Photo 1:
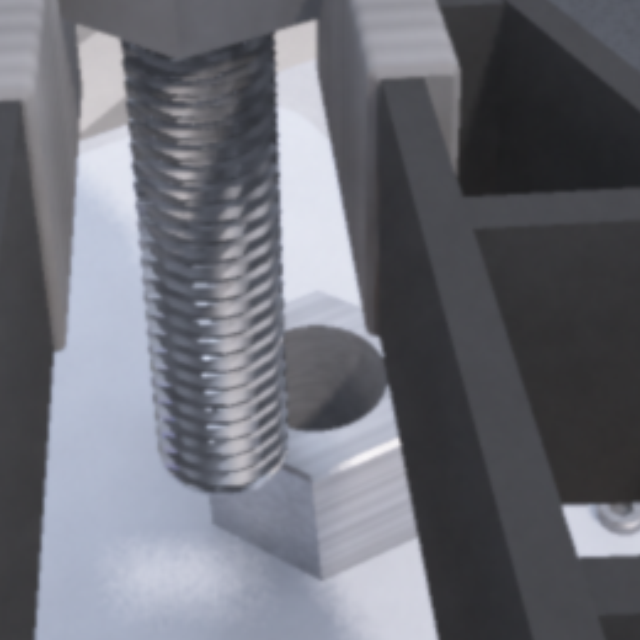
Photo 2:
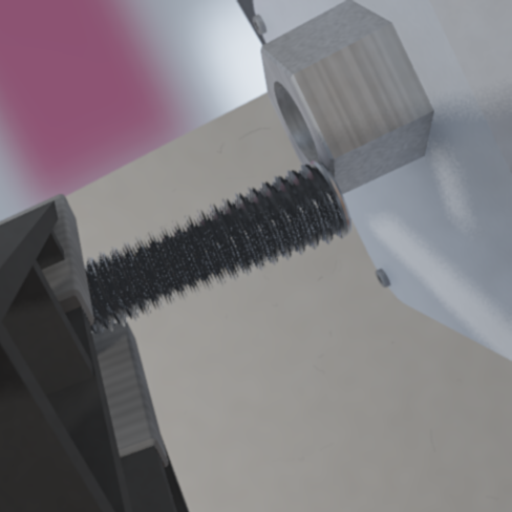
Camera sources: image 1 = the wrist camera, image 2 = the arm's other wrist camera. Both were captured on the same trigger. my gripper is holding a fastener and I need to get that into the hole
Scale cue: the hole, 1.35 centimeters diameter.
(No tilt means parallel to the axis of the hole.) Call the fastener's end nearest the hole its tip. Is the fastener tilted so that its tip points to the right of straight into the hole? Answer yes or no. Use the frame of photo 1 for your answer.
no

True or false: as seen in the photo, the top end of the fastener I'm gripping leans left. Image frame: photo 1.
False

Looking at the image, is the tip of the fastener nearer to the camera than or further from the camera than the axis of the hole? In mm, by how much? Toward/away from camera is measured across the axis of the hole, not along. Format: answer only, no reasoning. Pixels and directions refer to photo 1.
Nearer, 7.8 mm

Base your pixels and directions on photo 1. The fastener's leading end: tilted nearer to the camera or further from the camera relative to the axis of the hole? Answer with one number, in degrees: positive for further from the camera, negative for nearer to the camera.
0.3

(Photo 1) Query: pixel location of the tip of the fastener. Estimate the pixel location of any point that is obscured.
(222, 446)

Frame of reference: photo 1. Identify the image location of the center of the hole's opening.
(314, 376)

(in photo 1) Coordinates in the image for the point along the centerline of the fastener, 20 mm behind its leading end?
(212, 274)

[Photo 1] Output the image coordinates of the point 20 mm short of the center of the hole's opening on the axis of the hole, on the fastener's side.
(298, 208)

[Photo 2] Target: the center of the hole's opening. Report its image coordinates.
(295, 123)

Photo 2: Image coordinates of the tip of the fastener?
(333, 196)

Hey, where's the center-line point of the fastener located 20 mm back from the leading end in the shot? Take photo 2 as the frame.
(196, 253)

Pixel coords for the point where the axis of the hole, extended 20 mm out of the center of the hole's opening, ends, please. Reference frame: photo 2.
(167, 188)

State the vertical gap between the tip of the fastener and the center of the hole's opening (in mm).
0.5 mm

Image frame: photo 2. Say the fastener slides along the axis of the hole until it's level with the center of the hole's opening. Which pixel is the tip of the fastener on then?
(336, 195)

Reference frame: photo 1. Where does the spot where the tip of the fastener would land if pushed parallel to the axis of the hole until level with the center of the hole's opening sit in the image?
(223, 450)

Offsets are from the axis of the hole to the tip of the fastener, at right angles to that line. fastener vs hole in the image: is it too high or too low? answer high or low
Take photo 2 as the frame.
low
